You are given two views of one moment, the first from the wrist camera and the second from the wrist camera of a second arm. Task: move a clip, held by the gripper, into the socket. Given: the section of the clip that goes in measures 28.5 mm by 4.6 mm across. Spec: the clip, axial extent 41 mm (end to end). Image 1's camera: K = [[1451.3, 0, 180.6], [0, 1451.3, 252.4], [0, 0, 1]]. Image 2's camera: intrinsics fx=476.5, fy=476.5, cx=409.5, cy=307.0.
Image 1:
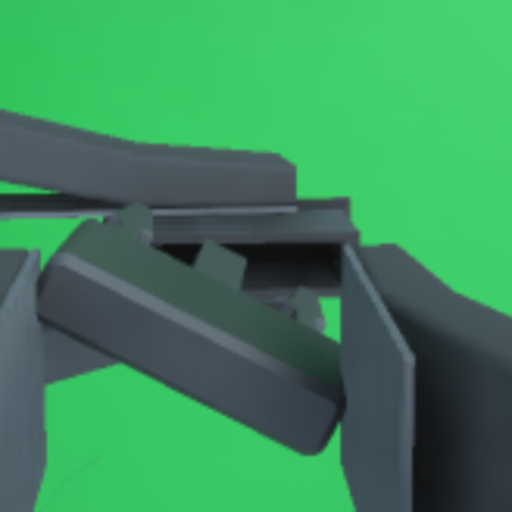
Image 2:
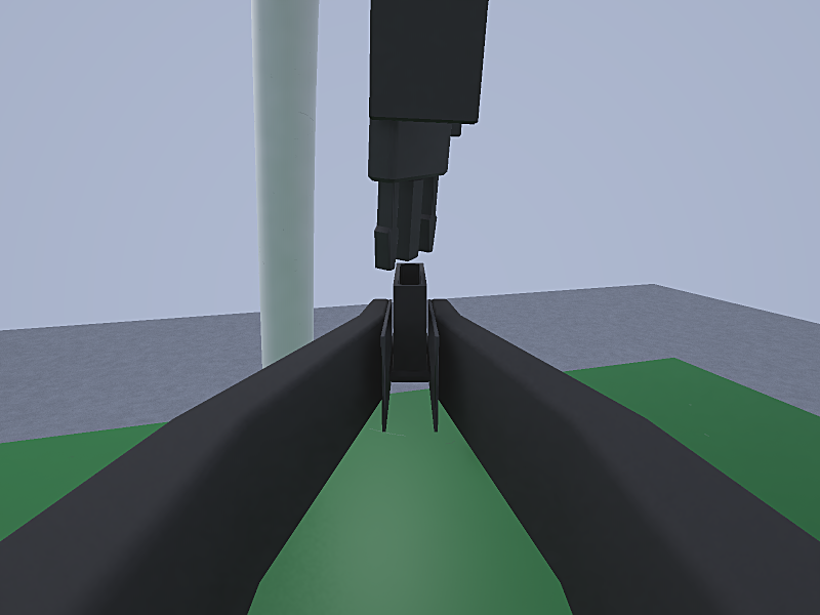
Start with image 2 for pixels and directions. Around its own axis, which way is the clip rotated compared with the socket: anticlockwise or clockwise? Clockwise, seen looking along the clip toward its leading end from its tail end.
Clockwise
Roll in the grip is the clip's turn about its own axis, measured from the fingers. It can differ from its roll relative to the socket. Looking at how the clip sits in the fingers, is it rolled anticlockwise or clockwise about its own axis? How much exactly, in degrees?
Clockwise, 27°
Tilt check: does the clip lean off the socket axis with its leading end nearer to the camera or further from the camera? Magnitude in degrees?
Further, 6°
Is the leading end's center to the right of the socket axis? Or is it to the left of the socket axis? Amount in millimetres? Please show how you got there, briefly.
Leading end at (406, 258), socket at (409, 273)
Gap along the axis ≈ 4.4 mm
Pushed straight in, it lands at (406, 274)
Its miss has a component of 4.0 px to the left
Scale that way ≈ 3.58 px/mm
Offset = 4.0 / 3.58 = 1.1 mm
Answer: Left, 1.1 mm
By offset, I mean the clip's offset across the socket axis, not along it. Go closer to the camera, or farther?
Farther.
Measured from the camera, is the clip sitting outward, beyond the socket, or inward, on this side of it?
Inward
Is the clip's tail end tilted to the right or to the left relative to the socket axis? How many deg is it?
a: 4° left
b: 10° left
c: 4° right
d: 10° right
c
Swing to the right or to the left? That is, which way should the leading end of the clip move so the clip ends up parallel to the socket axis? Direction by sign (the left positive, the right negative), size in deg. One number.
-4
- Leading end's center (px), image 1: (218, 263)
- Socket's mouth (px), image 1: (232, 266)
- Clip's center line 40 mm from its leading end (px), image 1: (186, 356)
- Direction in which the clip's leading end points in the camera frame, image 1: [0.10, -0.22, 0.97]
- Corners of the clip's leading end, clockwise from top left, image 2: (374, 267), (419, 248), (433, 250), (389, 271)
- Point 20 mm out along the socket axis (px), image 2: (409, 200)
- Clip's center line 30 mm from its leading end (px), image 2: (413, 143)
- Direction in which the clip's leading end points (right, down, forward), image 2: [-0.06, 0.93, 0.36]
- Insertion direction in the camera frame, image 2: [0.00, 0.96, 0.27]
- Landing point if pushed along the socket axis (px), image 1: (217, 258)
